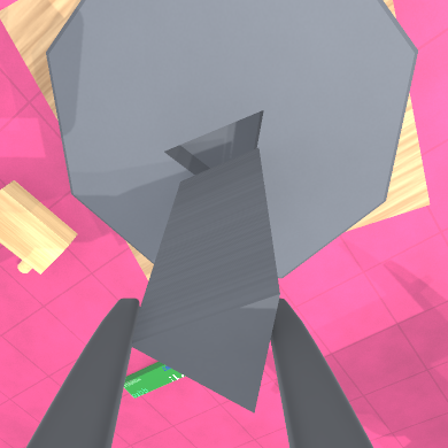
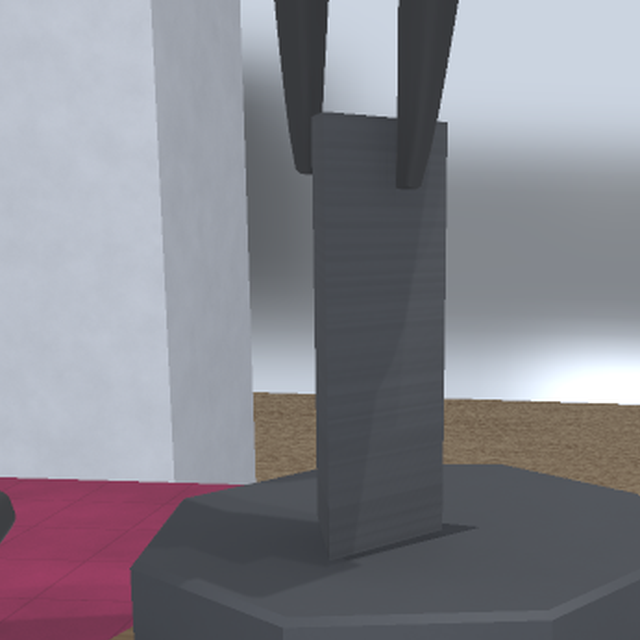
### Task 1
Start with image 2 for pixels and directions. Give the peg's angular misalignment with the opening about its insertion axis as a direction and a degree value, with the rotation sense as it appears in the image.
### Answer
anticlockwise 1.9 deg
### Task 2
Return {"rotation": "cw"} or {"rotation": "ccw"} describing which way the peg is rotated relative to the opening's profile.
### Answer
{"rotation": "ccw"}
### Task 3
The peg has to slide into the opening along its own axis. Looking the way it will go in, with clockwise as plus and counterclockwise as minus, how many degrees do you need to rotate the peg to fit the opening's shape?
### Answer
+1.9°
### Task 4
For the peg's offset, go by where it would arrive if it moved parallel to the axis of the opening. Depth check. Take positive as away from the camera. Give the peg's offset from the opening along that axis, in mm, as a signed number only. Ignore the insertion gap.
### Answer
-6.7
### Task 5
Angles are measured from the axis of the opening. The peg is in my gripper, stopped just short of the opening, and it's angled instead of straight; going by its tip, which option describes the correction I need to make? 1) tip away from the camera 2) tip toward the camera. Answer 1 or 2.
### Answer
2
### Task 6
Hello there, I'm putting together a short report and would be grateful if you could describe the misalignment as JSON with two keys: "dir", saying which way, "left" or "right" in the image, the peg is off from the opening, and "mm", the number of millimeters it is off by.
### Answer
{"dir": "left", "mm": 4.7}
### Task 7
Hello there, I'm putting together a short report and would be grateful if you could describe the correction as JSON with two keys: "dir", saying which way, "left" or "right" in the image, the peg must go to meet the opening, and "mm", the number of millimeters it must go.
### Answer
{"dir": "right", "mm": 4.7}
